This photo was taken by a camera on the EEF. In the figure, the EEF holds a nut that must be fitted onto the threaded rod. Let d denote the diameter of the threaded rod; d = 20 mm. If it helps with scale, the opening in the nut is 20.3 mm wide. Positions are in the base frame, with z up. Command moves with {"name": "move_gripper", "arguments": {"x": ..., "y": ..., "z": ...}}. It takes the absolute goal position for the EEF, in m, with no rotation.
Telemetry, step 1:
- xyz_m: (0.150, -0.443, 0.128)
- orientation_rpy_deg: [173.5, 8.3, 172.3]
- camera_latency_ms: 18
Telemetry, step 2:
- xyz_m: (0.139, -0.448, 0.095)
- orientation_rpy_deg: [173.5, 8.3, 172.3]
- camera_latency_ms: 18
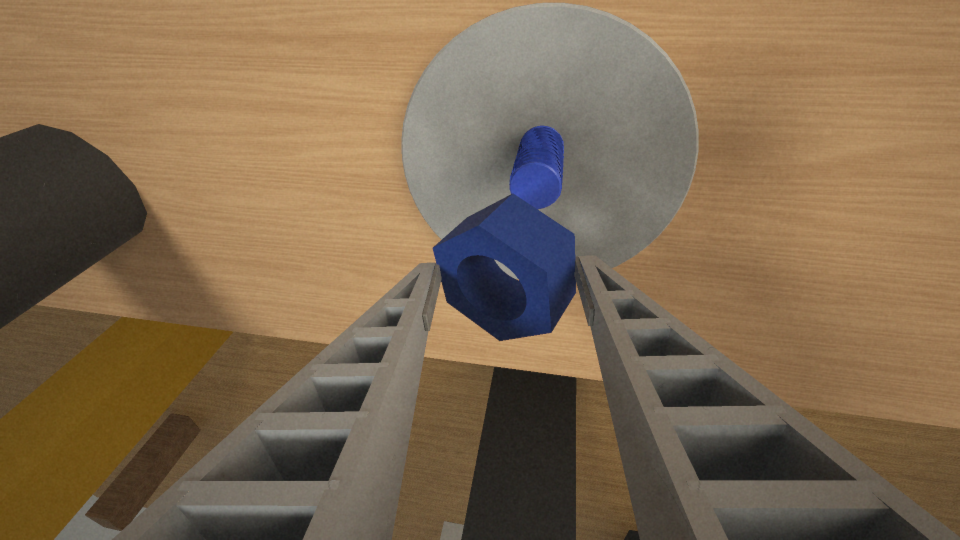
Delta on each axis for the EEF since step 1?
(-0.011, -0.005, -0.033)
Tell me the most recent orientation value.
[173.5, 8.3, 172.3]
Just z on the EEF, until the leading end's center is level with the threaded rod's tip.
{"name": "move_gripper", "arguments": {"x": 0.139, "y": -0.448, "z": 0.049}}
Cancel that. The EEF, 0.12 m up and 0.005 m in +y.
{"name": "move_gripper", "arguments": {"x": 0.139, "y": -0.443, "z": 0.215}}
